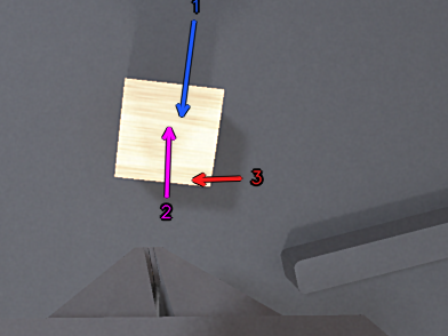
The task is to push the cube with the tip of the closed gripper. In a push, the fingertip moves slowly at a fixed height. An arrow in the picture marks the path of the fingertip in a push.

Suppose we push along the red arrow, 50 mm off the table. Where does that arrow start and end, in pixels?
From [240, 178] to [194, 180]

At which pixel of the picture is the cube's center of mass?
[163, 130]

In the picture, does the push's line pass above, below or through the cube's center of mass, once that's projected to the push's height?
Below it

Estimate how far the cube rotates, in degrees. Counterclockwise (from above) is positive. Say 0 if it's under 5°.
-17
